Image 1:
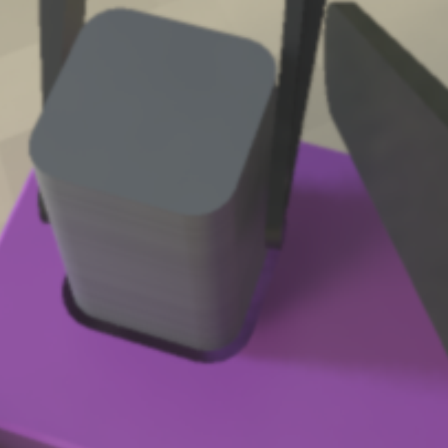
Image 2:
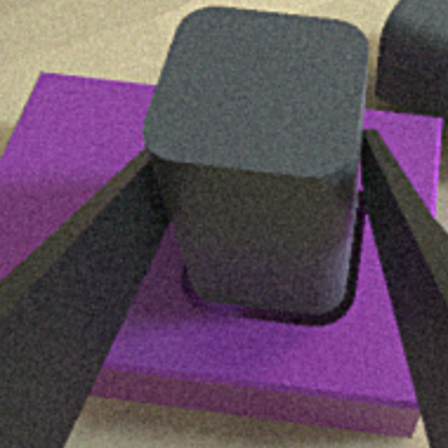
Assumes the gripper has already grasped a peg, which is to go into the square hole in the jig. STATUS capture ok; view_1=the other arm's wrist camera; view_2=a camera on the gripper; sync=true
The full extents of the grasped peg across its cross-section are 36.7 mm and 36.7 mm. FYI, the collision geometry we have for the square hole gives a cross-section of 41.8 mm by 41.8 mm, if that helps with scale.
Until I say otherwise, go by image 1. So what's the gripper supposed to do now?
It's lined up and straight, so slide it straight in.
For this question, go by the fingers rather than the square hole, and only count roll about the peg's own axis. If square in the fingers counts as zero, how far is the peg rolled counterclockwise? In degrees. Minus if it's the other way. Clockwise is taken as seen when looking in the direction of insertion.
-10.5
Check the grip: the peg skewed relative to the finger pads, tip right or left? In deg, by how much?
0.0 deg
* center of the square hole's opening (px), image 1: (176, 256)
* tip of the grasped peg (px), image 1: (176, 254)
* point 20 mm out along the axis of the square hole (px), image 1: (169, 211)
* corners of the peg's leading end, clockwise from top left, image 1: (126, 159), (284, 203), (231, 359), (62, 307)
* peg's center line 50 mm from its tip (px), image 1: (158, 130)
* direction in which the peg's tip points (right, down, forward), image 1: [0.03, 0.57, 0.82]
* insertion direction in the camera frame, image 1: [0.03, 0.57, 0.82]
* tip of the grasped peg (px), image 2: (276, 238)
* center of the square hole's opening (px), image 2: (277, 240)
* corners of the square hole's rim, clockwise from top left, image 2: (212, 161), (370, 180), (351, 332), (171, 309)
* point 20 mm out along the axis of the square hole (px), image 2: (272, 198)
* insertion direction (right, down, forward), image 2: [-0.04, 0.56, 0.83]
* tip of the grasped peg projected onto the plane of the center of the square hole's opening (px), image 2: (276, 240)
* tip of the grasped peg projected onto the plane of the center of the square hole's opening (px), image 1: (176, 256)
